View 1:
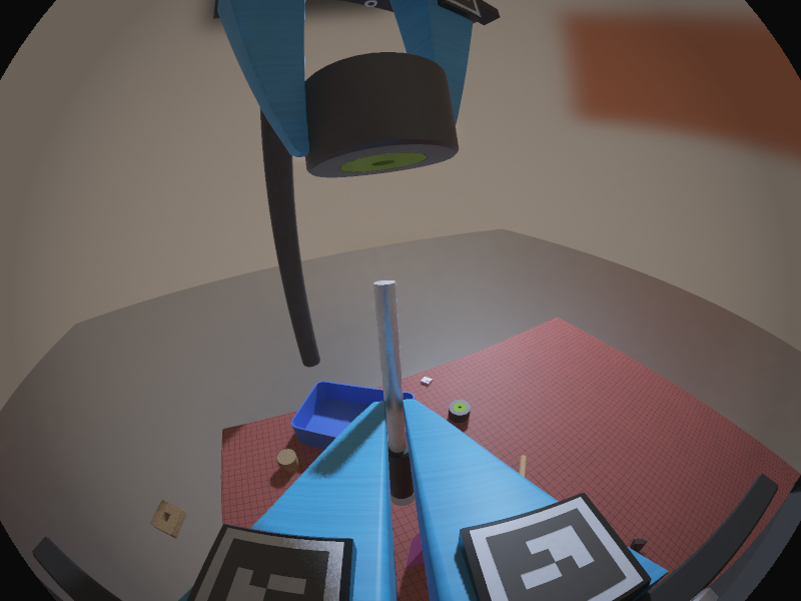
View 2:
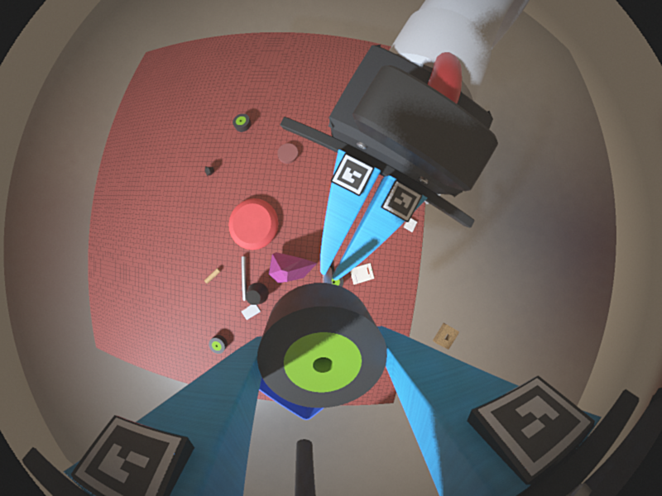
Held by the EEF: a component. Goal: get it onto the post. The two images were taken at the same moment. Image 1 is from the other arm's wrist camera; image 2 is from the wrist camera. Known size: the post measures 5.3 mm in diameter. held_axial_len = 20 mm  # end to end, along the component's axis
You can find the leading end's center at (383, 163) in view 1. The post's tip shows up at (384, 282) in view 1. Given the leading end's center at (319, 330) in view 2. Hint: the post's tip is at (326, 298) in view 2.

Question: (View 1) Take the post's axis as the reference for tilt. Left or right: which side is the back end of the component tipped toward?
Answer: Left

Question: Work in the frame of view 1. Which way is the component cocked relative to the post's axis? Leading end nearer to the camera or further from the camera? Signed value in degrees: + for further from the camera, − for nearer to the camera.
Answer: 2

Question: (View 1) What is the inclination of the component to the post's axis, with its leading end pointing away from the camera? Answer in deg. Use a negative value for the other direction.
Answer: 2

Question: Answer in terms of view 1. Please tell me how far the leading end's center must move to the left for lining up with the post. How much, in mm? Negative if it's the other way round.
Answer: 1.5
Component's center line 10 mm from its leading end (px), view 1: (378, 124)
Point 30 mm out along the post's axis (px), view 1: (376, 155)
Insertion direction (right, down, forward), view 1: [0.06, 0.96, 0.26]
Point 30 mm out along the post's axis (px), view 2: (325, 330)
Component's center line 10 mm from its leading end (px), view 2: (321, 346)
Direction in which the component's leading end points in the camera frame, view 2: [-0.09, -0.16, 0.98]
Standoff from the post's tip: 28.5 mm
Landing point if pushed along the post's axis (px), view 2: (322, 300)
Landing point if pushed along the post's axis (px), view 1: (390, 280)
